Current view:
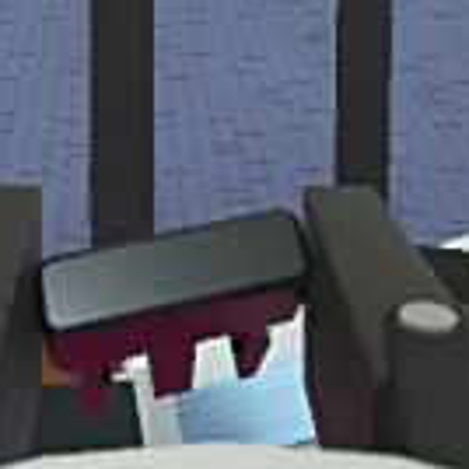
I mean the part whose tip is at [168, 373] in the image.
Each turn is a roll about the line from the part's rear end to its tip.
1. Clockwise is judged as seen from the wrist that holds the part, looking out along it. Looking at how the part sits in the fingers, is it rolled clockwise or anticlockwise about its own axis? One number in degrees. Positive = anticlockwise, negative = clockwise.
12
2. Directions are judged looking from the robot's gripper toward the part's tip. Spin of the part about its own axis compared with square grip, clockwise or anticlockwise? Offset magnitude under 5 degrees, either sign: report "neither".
Anticlockwise
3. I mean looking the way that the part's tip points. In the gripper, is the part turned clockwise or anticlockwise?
Anticlockwise
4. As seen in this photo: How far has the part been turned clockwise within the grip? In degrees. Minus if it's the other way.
-12
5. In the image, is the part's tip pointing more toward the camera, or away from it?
Away
